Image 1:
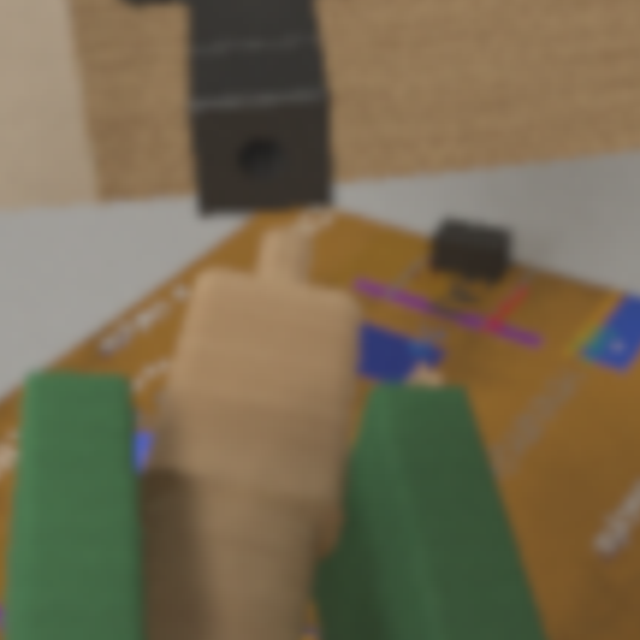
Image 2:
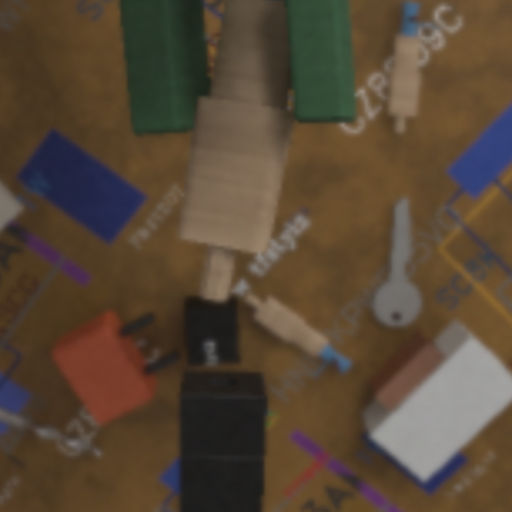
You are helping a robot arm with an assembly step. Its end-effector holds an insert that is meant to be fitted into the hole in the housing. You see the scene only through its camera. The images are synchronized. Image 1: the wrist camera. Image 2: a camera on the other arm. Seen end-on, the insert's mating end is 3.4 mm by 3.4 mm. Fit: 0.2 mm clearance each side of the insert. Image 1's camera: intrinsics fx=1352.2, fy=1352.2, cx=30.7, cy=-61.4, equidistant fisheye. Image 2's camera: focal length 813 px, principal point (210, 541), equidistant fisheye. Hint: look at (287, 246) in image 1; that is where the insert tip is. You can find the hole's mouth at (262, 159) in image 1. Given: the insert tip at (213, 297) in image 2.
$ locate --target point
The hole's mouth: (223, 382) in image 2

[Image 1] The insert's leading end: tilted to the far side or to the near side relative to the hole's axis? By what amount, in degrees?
0 degrees
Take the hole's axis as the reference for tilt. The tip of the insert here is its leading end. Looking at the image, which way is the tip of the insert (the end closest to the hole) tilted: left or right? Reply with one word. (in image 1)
right
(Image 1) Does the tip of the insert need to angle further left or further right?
Further left
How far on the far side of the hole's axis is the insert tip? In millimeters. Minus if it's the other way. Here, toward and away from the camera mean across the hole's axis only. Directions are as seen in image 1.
-0.2
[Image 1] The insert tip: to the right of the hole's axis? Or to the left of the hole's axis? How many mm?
right, 1.4 mm
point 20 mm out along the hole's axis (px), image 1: (271, 330)
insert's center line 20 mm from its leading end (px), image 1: (248, 453)
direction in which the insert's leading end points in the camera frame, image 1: [0.26, -0.43, 0.87]
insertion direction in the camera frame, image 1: [0.11, -0.42, 0.90]
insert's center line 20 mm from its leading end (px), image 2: (240, 142)
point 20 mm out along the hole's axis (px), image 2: (225, 230)
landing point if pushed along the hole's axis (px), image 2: (212, 382)
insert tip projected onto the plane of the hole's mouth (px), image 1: (280, 156)
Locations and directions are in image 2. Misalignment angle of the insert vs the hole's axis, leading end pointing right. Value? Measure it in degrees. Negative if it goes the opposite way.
-9
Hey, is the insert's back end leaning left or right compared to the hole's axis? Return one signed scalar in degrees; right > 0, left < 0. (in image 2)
+9
